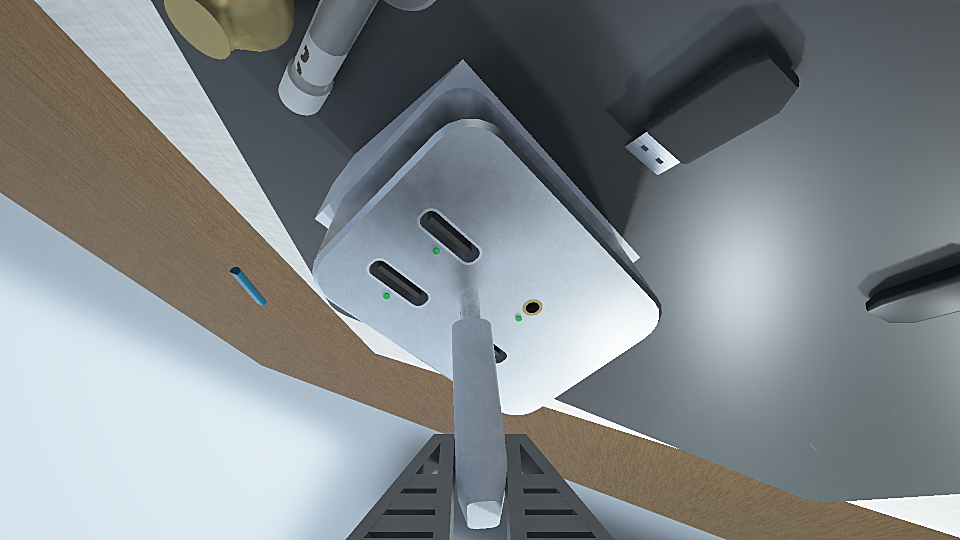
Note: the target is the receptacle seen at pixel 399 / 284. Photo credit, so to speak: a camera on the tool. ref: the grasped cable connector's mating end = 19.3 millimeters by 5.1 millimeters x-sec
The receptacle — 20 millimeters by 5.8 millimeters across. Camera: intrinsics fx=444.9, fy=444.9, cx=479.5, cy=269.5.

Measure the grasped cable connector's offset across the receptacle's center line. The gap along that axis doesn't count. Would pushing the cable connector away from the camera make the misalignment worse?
Yes
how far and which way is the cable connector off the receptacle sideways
19.7 mm right
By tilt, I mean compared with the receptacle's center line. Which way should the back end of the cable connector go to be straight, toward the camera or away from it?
Toward the camera, by 9.4°.
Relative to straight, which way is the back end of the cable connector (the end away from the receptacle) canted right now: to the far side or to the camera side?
Far side
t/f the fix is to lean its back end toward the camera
true
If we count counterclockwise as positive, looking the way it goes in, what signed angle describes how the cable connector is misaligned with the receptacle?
-43.0°
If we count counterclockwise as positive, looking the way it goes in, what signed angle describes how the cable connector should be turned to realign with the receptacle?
43.0°
